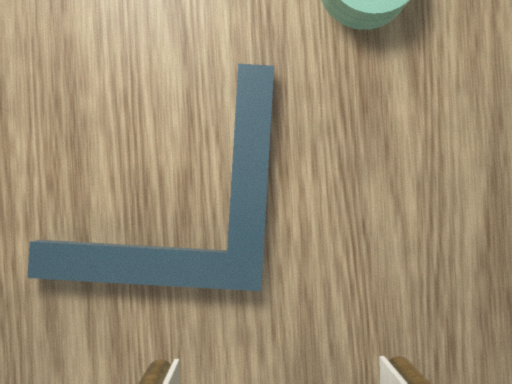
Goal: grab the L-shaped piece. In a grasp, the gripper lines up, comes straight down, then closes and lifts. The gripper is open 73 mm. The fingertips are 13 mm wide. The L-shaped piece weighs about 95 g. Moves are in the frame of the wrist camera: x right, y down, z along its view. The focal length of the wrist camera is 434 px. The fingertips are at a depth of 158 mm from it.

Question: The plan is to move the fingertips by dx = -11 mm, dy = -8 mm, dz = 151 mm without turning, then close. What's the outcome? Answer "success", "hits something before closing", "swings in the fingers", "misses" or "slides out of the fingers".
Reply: hits something before closing

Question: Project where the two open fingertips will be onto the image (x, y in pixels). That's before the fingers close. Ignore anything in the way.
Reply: (201, 274) and (303, 273)

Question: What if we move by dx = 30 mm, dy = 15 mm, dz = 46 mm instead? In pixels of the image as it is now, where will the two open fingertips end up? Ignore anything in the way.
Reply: (260, 366) and (415, 364)

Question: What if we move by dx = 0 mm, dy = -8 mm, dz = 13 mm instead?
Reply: (186, 340) and (371, 338)

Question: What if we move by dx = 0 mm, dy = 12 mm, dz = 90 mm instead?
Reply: (207, 331) and (334, 329)

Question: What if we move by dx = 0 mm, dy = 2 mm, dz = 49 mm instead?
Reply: (197, 336) and (350, 334)

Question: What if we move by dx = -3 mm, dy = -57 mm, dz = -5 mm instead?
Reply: (169, 221) and (376, 219)

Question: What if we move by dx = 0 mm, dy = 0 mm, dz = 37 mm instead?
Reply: (193, 341) and (356, 339)

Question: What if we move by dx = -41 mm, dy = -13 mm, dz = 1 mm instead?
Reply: (68, 339) and (268, 337)
